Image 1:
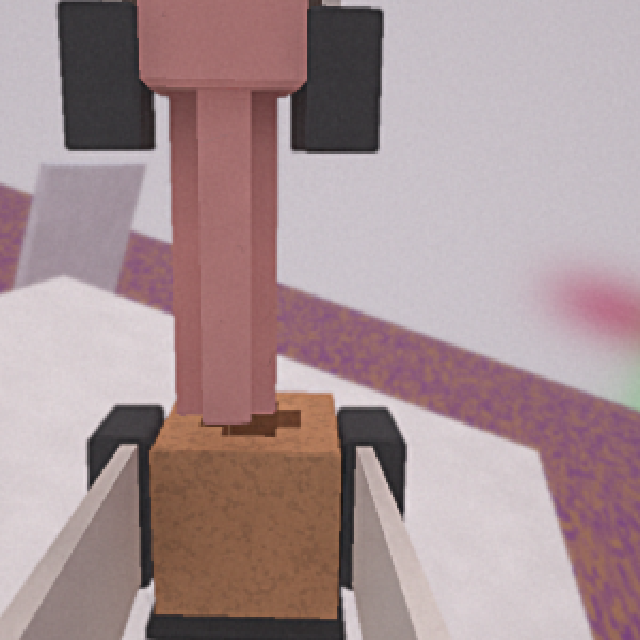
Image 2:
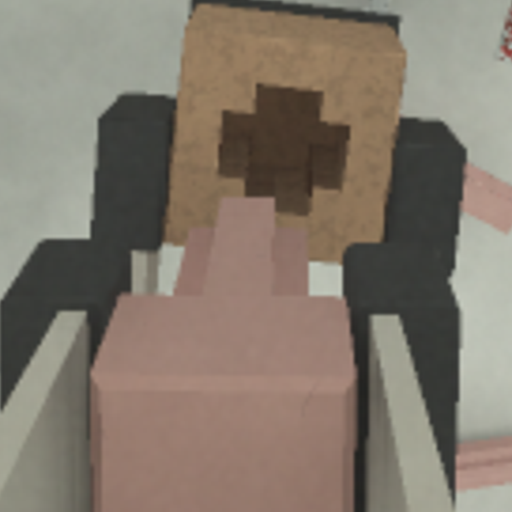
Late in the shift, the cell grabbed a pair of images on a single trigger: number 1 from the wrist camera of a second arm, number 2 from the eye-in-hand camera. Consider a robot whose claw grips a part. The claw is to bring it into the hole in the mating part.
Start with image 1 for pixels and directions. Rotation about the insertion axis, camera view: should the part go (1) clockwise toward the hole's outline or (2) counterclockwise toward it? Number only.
1
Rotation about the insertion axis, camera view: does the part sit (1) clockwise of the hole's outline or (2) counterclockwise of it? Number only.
2
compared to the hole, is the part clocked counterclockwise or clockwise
counterclockwise
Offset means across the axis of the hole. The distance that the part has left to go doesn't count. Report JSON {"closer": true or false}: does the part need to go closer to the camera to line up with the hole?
{"closer": false}
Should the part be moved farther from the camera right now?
Yes
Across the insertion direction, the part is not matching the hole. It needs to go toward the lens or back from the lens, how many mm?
Back from the lens, 12.8 mm.
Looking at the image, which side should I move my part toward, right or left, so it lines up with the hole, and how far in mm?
Right, 4.3 mm
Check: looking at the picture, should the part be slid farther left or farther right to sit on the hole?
Farther right
